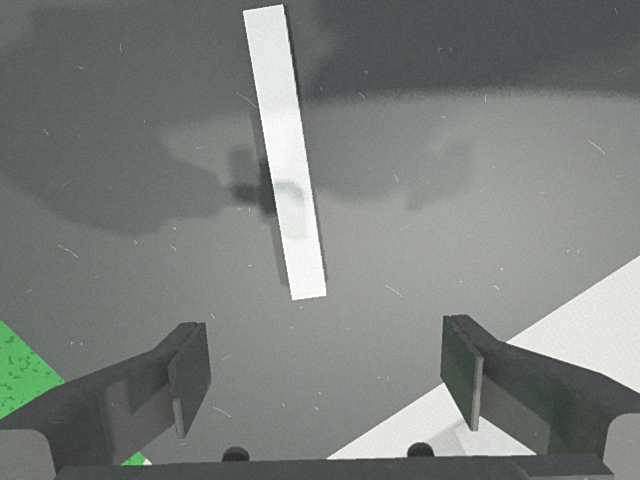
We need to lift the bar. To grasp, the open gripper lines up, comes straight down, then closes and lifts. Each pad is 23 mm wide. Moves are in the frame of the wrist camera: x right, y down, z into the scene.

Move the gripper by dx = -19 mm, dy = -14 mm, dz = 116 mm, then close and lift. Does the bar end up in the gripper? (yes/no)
no

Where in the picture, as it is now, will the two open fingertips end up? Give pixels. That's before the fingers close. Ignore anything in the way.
(233, 277) and (354, 274)

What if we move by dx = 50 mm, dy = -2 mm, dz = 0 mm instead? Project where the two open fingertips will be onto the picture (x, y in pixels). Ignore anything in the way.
(353, 347) and (585, 341)
